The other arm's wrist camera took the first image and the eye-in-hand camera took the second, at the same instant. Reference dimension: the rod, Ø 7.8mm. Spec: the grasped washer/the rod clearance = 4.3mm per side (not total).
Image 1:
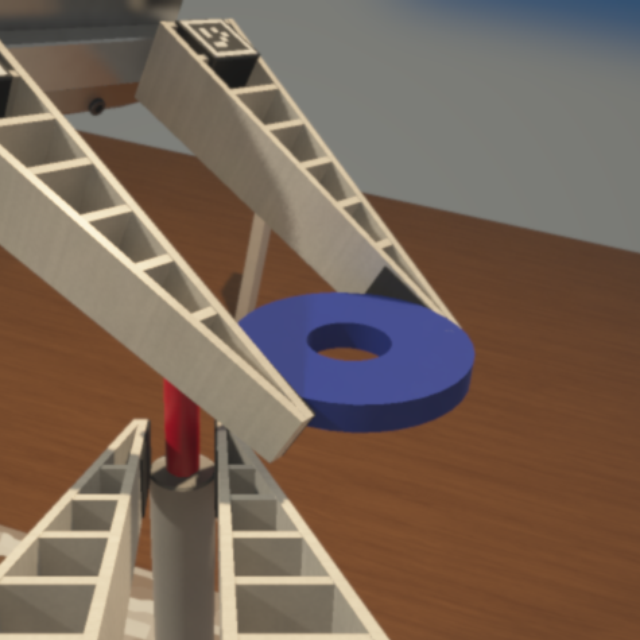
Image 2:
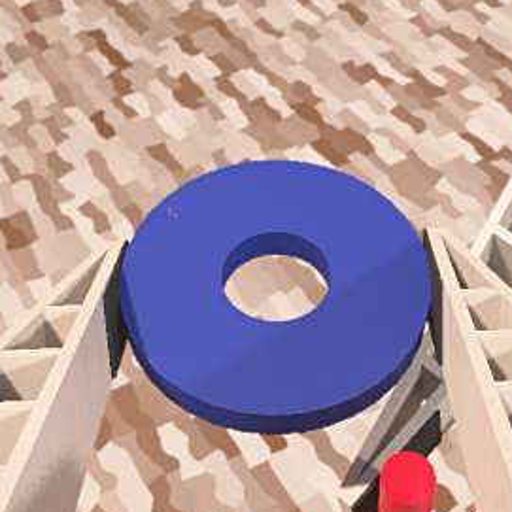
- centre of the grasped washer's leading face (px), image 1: (347, 367)
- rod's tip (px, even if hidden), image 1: (181, 361)
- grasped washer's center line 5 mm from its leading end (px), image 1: (348, 345)
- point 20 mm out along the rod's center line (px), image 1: (180, 269)
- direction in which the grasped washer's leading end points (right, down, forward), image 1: [0.03, 0.87, 0.48]
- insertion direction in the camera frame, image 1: [-0.01, 0.89, 0.45]
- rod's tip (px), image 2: (408, 474)
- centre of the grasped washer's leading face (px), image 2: (276, 297)
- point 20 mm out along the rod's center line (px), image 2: (414, 402)
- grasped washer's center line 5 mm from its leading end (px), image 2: (276, 278)
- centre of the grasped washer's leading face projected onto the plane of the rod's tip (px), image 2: (276, 306)
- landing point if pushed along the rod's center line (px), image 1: (345, 378)

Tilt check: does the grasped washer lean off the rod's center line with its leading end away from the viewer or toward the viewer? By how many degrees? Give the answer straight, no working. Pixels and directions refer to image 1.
2.3° away

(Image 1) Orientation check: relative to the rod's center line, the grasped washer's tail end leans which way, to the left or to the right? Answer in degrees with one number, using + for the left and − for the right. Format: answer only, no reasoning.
+1.9

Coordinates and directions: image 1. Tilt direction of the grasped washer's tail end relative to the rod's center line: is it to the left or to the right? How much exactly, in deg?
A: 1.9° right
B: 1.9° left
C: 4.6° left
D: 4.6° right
B

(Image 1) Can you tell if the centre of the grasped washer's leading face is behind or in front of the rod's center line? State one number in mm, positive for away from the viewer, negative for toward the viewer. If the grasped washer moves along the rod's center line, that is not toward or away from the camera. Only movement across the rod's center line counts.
-5

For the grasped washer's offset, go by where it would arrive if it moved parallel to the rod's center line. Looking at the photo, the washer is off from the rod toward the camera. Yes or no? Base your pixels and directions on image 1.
Yes

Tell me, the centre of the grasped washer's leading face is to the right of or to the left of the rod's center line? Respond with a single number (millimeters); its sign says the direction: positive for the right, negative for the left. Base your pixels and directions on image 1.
+33

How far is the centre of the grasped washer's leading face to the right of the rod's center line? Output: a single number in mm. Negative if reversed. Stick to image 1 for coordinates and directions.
+33
